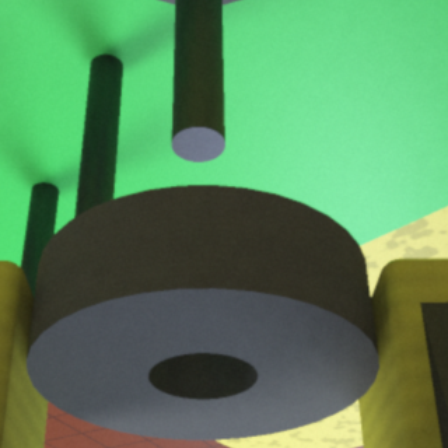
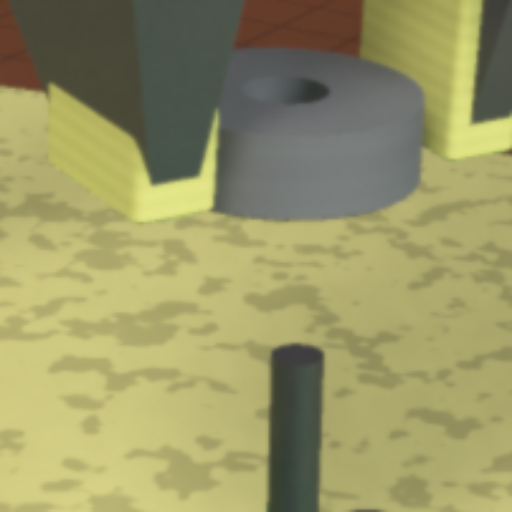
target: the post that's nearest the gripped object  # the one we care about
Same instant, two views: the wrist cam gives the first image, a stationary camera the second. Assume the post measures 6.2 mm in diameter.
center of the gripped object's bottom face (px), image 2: (283, 172)

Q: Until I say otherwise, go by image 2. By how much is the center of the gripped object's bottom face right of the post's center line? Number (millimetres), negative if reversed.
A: -2.2

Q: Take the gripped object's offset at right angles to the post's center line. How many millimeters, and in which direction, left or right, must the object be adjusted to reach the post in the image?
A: 2.2 mm, right
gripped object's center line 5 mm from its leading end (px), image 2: (285, 131)
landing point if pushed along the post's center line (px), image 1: (202, 118)

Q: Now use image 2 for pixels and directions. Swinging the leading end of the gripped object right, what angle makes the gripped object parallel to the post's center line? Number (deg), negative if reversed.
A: 0
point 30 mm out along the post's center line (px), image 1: (197, 389)
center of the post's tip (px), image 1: (198, 145)

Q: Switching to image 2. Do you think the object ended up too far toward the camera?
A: No

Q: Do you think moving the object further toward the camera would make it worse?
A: No
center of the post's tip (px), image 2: (297, 354)

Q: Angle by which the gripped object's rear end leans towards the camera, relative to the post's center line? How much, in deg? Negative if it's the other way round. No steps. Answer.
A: 0
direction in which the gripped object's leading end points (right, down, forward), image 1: [-0.01, -0.83, 0.56]
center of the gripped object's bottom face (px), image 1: (203, 281)
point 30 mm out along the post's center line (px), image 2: (305, 109)
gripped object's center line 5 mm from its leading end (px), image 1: (203, 328)
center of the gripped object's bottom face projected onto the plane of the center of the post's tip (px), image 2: (279, 339)

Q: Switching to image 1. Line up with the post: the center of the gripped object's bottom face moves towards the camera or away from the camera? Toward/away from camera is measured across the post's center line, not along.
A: away
